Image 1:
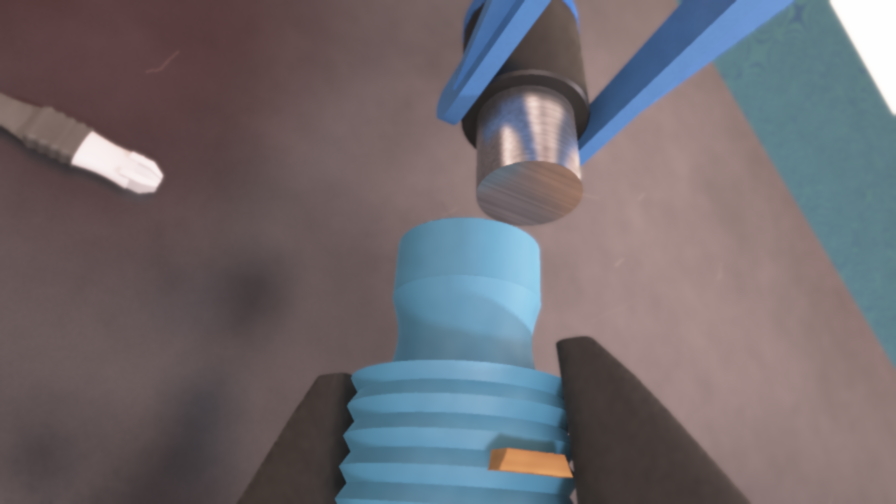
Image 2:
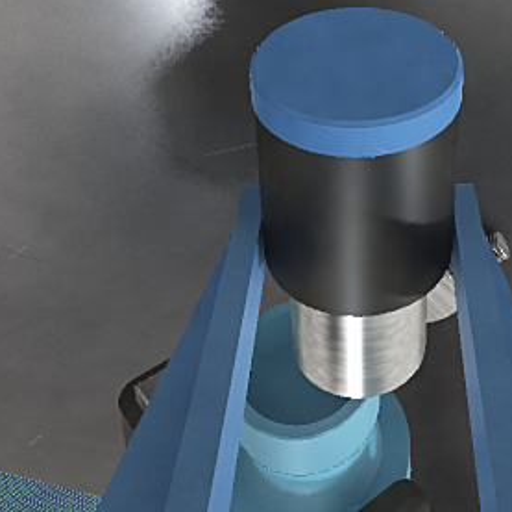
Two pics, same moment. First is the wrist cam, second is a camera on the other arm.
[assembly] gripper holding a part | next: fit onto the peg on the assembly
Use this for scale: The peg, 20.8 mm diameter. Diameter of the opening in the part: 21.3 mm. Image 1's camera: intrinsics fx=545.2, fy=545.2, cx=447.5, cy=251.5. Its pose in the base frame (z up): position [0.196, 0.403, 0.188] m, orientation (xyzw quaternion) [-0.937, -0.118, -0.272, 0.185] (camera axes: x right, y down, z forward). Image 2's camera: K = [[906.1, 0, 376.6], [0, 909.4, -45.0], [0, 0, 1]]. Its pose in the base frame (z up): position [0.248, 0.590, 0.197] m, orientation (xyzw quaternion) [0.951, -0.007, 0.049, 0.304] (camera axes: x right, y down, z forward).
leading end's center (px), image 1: (468, 250)
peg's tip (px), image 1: (529, 196)
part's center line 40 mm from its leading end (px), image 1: (457, 485)
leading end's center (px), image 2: (301, 363)
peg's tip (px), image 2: (359, 339)
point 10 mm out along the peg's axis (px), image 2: (359, 382)
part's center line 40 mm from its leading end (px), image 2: (316, 488)
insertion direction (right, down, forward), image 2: [0.00, -0.89, -0.45]
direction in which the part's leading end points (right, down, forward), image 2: [-0.03, -0.84, -0.54]
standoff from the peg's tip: 12.8 mm
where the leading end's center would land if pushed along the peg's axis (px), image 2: (298, 308)
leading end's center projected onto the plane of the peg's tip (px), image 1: (469, 195)

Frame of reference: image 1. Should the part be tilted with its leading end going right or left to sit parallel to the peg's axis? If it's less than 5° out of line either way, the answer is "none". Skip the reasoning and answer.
none

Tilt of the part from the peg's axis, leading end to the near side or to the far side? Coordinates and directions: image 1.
near side

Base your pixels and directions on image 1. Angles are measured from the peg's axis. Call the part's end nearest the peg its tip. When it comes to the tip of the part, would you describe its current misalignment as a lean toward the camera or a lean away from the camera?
Toward

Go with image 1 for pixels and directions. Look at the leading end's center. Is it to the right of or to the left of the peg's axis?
left
